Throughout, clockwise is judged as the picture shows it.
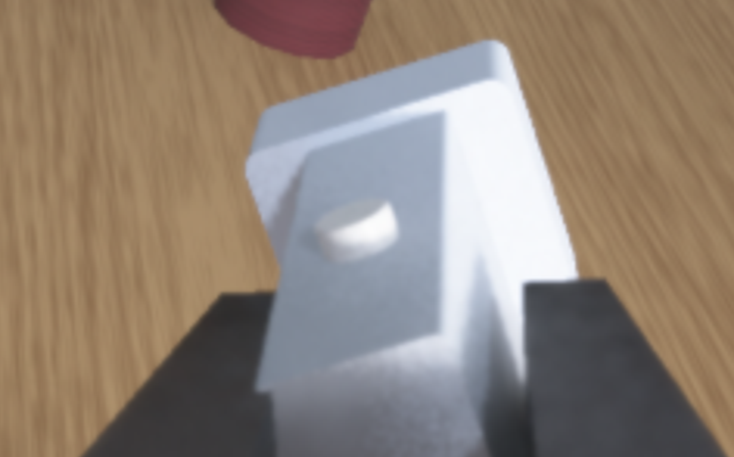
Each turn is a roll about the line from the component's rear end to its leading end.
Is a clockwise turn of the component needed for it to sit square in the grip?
yes
